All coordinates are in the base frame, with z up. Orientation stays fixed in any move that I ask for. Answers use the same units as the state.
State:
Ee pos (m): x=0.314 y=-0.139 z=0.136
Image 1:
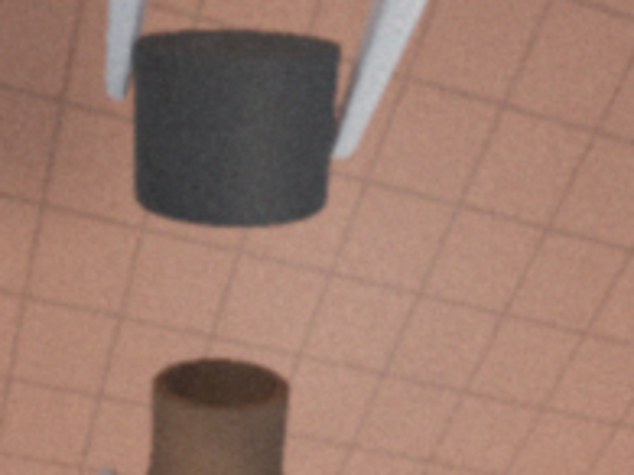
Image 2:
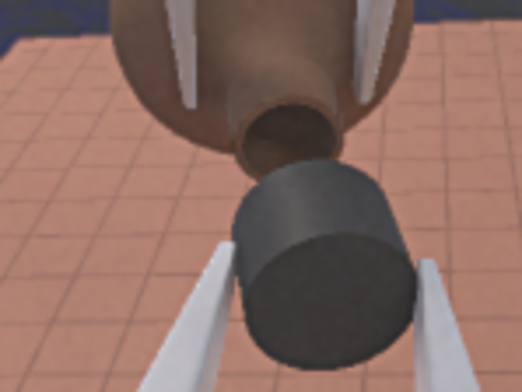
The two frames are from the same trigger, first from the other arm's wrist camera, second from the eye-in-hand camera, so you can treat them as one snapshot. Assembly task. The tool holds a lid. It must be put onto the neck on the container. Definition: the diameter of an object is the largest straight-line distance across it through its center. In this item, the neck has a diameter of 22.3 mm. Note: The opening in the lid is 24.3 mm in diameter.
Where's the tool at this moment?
x=0.314 y=-0.139 z=0.136
